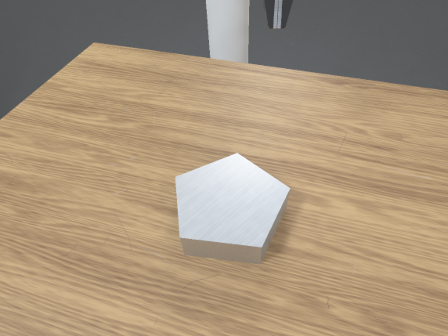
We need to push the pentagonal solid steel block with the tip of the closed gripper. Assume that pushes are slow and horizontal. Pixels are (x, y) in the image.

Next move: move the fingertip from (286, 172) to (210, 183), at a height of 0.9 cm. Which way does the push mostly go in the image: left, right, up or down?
left

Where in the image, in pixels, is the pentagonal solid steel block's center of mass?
(229, 207)

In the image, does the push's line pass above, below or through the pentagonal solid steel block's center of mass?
Above it

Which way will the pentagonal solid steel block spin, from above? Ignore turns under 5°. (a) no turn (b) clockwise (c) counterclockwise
c
